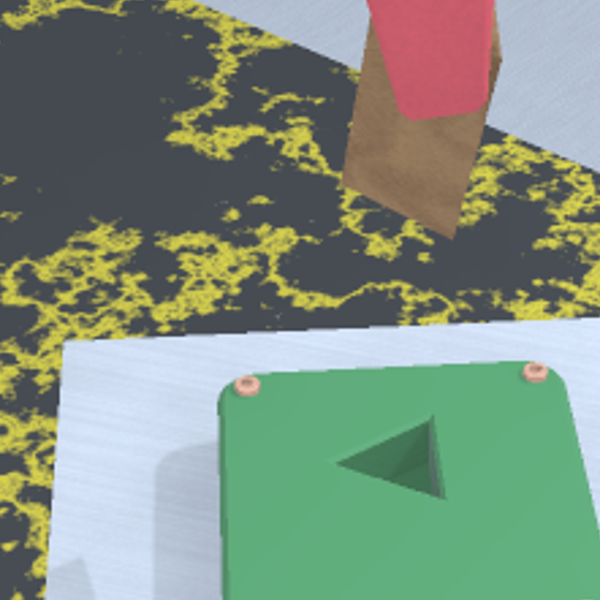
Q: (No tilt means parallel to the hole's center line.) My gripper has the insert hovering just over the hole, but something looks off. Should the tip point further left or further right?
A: Further right.

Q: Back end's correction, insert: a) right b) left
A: b

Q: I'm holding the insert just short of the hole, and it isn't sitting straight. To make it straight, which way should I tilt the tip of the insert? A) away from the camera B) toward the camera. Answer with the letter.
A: B

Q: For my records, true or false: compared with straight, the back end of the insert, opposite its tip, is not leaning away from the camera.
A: True

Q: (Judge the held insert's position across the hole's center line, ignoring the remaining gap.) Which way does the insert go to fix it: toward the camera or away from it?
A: Toward the camera, 1.1 mm.

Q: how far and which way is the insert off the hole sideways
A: 1.6 mm right

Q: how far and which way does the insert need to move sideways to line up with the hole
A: 1.6 mm left

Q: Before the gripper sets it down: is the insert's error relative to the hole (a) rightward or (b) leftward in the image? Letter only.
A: a
